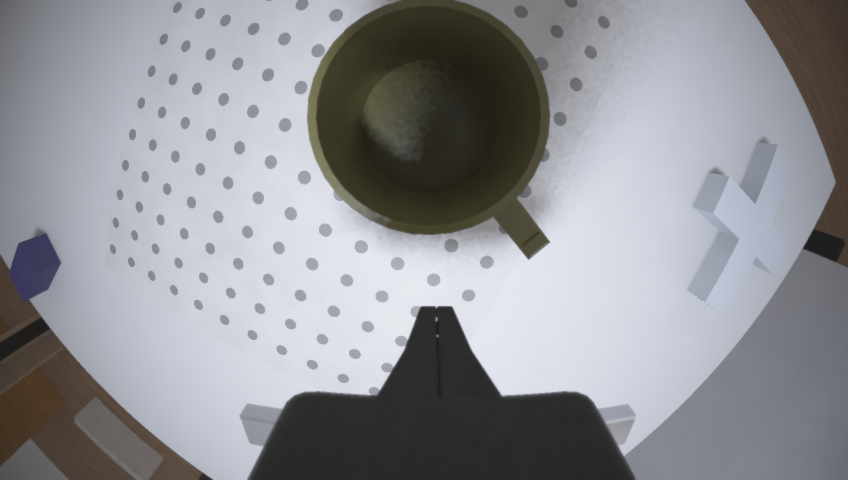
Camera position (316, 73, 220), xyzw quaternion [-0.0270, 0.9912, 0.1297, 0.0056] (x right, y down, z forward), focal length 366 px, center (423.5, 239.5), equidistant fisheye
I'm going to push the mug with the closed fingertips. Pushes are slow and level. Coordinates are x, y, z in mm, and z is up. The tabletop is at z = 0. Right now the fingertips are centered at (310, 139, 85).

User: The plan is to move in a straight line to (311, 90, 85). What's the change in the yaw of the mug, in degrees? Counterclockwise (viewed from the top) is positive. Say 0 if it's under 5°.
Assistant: 0

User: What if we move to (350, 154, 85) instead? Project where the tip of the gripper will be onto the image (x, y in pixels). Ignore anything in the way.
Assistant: (340, 336)

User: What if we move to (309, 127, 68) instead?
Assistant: (439, 268)

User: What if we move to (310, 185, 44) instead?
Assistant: (430, 351)

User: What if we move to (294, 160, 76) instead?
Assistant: (466, 344)
